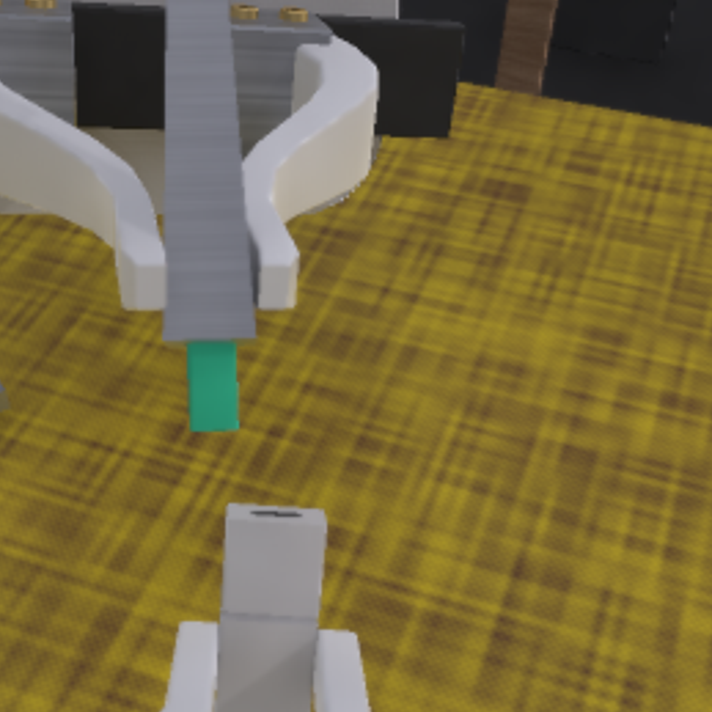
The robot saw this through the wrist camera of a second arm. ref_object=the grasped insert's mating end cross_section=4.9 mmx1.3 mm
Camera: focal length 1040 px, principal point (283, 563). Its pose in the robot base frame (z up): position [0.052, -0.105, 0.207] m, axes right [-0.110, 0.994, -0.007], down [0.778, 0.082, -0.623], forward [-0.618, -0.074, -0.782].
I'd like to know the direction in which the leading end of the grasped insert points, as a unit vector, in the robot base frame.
[0.71, 0.11, -0.69]
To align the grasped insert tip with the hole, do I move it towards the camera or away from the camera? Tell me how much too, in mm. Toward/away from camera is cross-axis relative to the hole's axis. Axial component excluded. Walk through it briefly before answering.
Leading end at (214, 431), hole at (276, 514)
Gap along the axis ≈ 7.6 mm
Pushed straight in, it lands at (210, 505)
Its miss has a component of 4.6 px away from the camera
Scale that way ≈ 2.44 px/mm
Offset = 4.6 / 2.44 = 1.9 mm
Final answer: Towards, 1.9 mm
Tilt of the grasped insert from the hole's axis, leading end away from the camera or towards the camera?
Towards
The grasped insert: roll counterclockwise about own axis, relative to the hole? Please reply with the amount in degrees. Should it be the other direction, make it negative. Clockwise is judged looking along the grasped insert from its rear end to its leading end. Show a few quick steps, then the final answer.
Across its leading end, its midline runs from (190, 431) to (238, 430)
Matched to the hole, that would run from (190, 431) to (238, 430)
So it's rolled about 0°
Final answer: 0
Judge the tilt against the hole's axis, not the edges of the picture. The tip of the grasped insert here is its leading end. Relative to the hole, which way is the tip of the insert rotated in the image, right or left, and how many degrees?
Right, 6 degrees
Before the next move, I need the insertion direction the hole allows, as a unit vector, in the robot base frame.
[0.57, -0.02, -0.82]
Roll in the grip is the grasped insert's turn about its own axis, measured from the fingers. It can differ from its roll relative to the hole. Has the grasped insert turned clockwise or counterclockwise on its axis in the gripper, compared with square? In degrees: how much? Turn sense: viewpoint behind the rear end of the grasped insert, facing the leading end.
Clockwise, 10°
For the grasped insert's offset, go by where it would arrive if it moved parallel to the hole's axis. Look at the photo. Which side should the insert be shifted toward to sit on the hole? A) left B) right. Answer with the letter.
B
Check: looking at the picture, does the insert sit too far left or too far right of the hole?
Too far left
